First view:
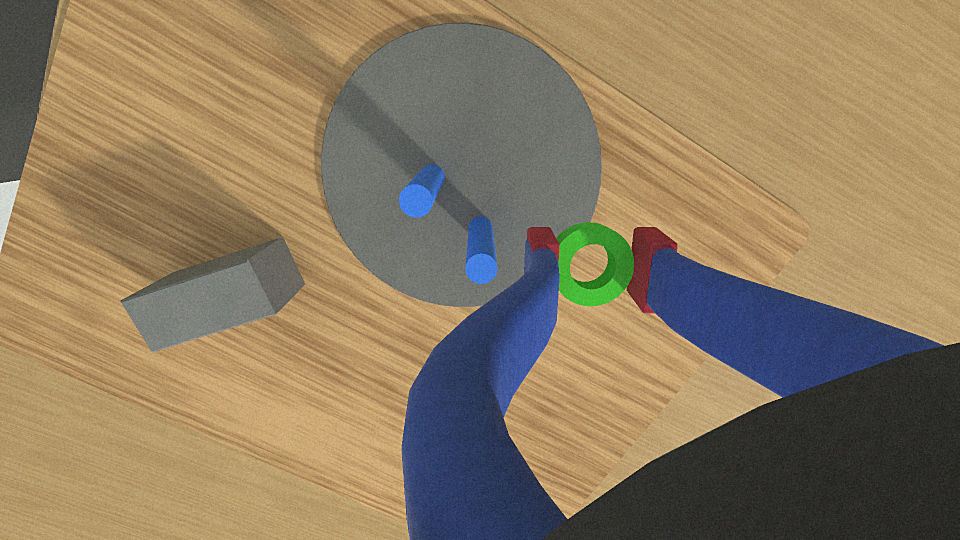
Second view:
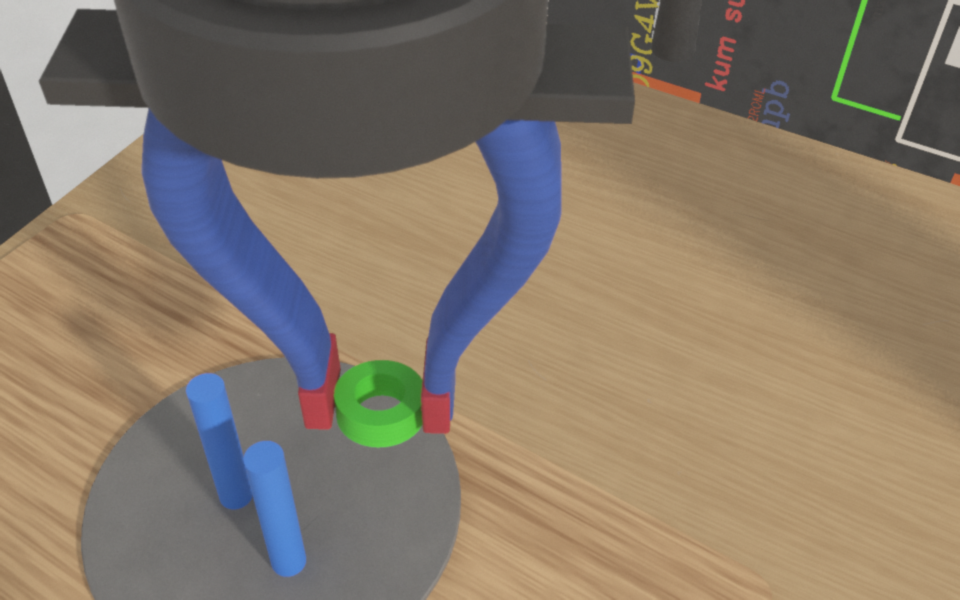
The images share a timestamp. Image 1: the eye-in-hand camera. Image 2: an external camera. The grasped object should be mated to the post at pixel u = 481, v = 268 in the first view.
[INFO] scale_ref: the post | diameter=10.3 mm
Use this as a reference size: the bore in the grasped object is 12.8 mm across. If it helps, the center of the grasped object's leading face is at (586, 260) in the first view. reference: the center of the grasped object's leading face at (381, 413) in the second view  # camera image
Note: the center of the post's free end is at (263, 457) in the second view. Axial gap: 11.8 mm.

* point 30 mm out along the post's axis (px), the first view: (482, 306)
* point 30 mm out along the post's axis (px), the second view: (246, 385)
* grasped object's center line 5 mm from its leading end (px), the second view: (380, 400)
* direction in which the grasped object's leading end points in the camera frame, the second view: [-0.03, 0.75, 0.66]
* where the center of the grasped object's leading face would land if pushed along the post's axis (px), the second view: (383, 440)
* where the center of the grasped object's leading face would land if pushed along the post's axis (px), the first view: (577, 249)
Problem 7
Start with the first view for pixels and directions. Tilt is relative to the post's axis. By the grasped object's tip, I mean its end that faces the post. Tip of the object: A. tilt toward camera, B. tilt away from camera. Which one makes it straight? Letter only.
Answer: A
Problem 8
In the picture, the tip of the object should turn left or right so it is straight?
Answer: right
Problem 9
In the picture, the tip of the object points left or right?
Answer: left
